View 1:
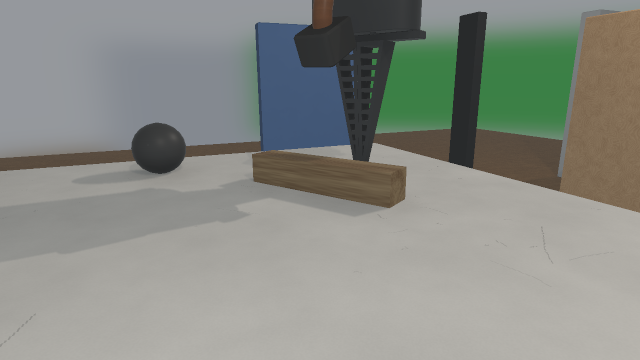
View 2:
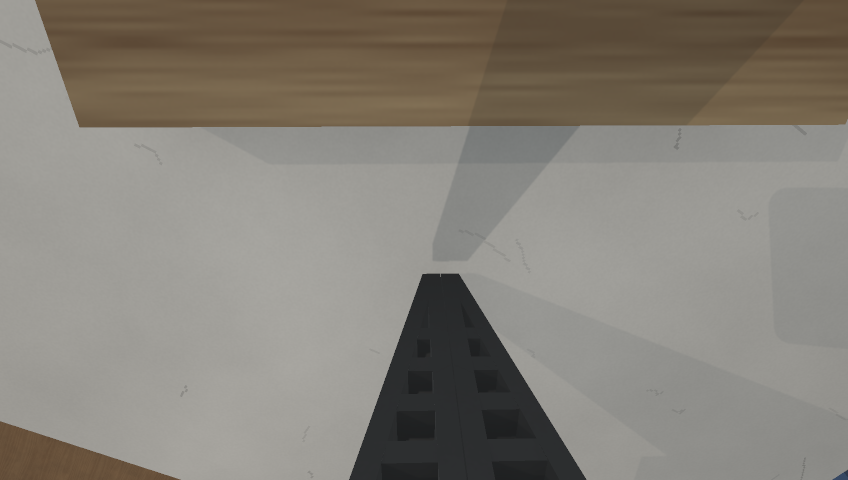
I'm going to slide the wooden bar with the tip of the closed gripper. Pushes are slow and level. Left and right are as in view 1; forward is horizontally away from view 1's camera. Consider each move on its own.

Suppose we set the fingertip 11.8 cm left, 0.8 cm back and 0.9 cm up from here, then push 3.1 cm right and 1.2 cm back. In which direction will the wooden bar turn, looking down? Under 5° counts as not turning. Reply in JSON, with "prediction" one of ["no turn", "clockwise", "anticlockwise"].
{"prediction": "no turn"}

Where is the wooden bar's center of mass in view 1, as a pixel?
[322, 174]

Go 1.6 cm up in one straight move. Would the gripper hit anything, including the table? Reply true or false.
false

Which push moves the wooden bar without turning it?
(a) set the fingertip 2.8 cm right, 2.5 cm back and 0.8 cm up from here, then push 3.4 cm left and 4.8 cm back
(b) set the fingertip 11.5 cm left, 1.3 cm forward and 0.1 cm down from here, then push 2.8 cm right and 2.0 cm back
(b)

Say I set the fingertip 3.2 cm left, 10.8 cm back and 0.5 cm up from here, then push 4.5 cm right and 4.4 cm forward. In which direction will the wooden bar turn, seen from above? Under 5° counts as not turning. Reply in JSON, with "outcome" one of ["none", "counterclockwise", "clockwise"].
{"outcome": "counterclockwise"}

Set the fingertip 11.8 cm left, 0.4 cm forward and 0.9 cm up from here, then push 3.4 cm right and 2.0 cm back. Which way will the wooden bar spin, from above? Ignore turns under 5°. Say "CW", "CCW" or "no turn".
no turn

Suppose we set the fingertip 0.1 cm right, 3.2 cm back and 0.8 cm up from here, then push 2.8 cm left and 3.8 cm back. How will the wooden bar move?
It slides, and turns clockwise by about 25° (seen from above).

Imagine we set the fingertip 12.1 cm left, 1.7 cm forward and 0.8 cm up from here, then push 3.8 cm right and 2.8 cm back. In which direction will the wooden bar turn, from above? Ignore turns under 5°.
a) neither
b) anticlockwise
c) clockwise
a

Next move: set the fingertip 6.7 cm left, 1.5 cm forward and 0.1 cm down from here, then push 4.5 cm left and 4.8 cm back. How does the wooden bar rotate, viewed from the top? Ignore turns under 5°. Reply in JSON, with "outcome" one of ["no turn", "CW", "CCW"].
{"outcome": "CCW"}

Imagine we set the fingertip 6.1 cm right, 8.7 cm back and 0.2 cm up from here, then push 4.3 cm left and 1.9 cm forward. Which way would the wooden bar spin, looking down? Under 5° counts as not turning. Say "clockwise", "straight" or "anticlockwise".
straight

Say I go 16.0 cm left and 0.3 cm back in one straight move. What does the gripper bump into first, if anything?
The wooden bar
